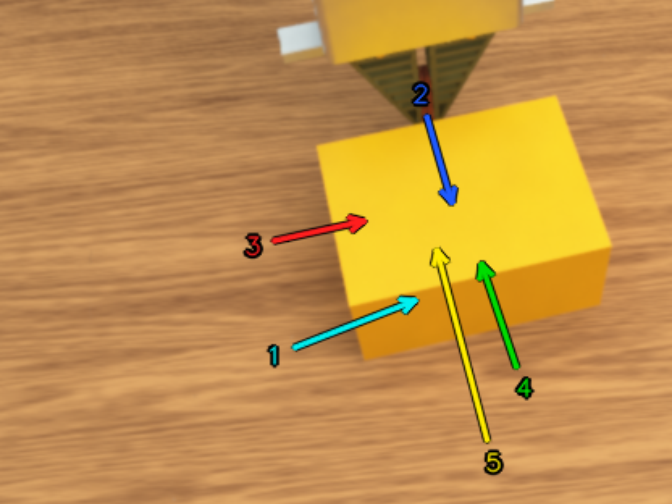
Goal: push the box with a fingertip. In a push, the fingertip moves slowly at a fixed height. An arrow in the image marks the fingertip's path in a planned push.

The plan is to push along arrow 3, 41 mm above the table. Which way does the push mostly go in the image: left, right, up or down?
right

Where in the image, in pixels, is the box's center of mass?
(461, 226)

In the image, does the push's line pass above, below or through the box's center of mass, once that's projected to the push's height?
Through it

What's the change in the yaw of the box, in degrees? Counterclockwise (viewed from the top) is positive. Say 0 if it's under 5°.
0
